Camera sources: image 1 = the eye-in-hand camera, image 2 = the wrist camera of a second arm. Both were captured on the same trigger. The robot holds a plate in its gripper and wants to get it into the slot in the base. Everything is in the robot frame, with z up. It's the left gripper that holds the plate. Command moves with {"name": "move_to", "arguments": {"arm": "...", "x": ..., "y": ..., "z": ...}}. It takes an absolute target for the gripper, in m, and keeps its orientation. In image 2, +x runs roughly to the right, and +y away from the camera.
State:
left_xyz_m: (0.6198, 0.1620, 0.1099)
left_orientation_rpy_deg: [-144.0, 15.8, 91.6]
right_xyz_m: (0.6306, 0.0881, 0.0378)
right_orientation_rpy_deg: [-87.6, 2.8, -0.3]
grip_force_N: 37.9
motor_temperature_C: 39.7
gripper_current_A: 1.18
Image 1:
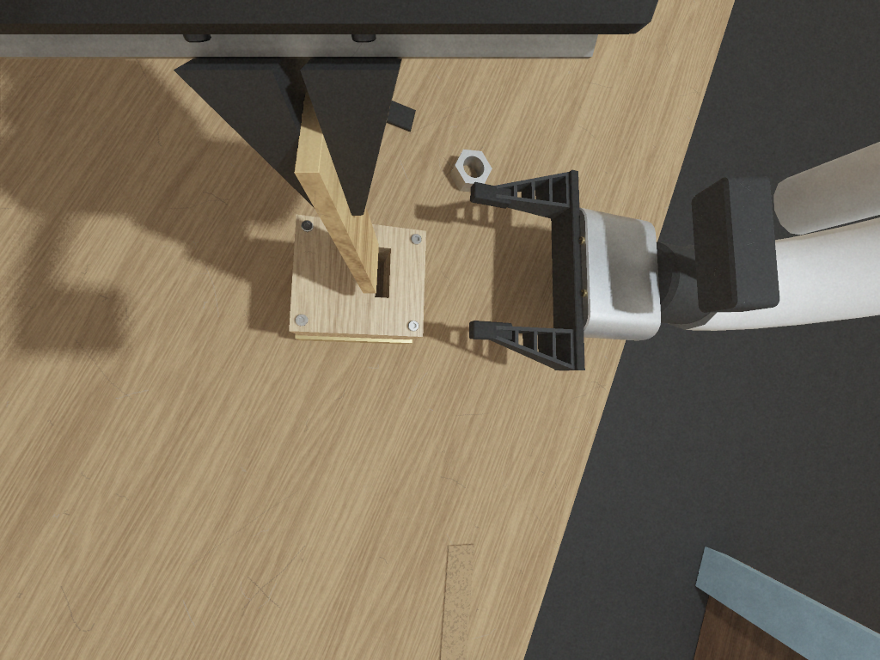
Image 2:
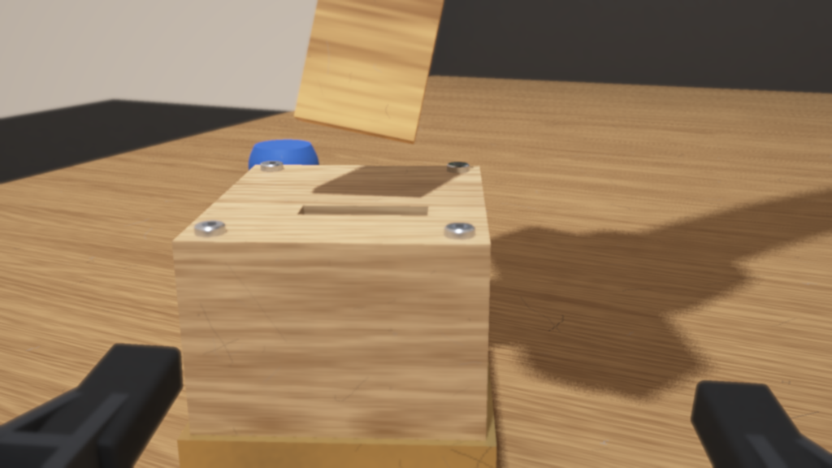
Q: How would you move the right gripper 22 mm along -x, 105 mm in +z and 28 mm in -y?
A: {"name": "move_to", "arguments": {"arm": "right", "x": 0.6086, "y": 0.0601, "z": 0.1428}}
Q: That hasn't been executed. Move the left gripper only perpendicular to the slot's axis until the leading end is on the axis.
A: {"name": "move_to", "arguments": {"arm": "left", "x": 0.6221, "y": 0.1548, "z": 0.1099}}
